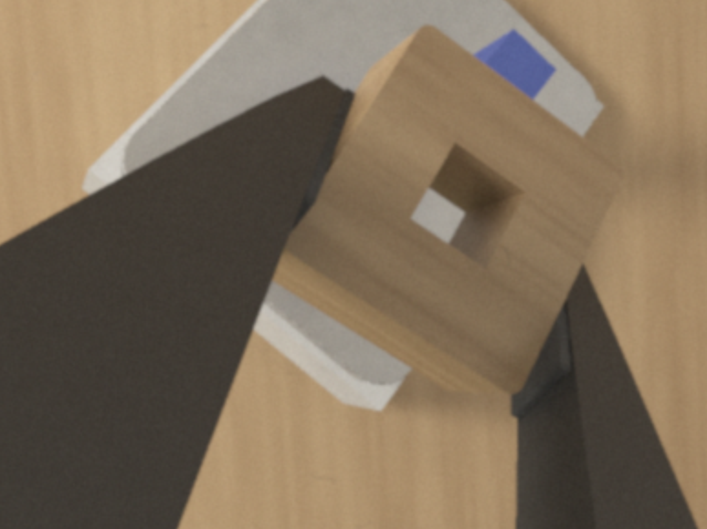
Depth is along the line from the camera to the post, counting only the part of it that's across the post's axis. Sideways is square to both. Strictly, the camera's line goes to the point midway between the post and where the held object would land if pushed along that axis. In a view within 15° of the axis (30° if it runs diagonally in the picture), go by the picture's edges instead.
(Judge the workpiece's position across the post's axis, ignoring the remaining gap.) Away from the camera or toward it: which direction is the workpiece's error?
Toward the camera.
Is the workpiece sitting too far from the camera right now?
No
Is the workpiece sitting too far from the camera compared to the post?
No
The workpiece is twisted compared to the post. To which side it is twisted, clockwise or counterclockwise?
Counterclockwise
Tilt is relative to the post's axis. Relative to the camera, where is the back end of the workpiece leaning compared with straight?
Away from the camera
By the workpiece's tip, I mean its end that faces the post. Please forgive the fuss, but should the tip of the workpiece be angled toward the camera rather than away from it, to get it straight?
No
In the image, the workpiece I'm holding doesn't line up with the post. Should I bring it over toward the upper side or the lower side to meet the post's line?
upper
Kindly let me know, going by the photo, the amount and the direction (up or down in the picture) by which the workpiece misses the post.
Down, 14.7 mm
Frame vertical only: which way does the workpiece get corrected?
Toward the top
